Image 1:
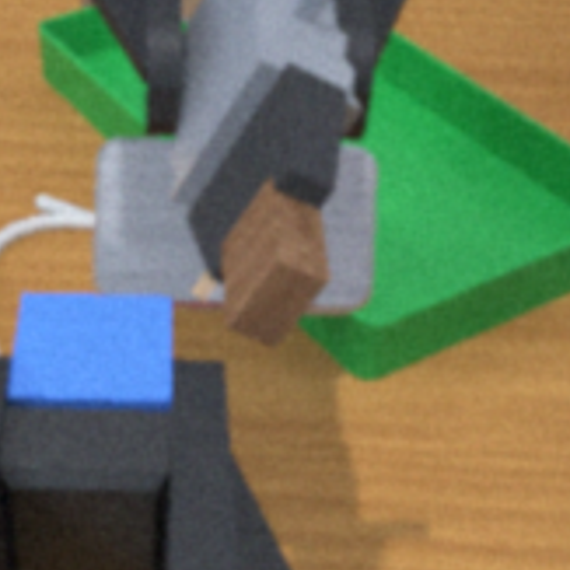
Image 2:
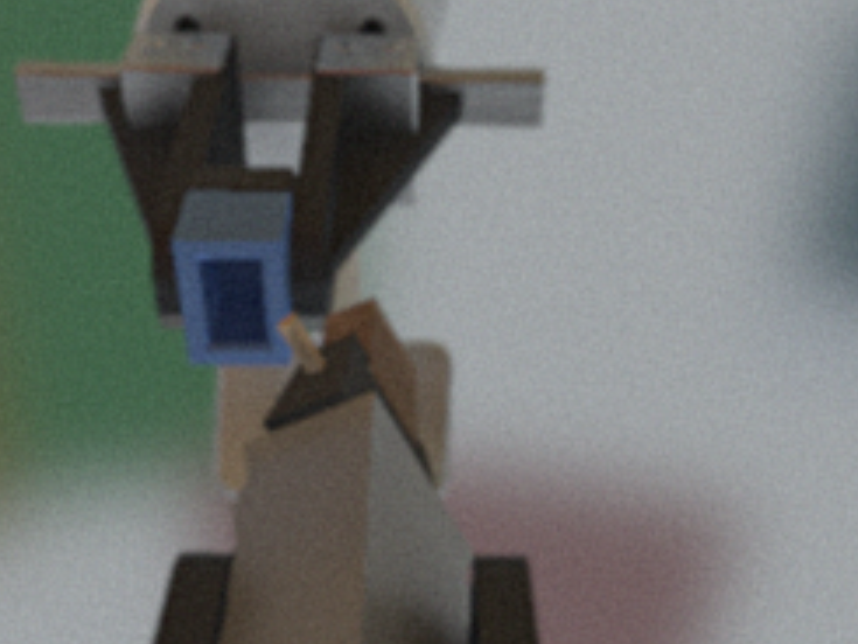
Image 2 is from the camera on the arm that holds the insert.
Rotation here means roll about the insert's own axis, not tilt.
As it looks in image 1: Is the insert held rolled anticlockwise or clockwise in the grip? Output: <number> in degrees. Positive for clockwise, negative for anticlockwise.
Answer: 26
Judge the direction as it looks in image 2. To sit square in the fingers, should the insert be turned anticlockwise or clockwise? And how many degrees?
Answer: clockwise, 26°
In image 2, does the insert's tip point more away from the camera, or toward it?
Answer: away
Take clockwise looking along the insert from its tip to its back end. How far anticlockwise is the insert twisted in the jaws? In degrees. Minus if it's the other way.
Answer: -26
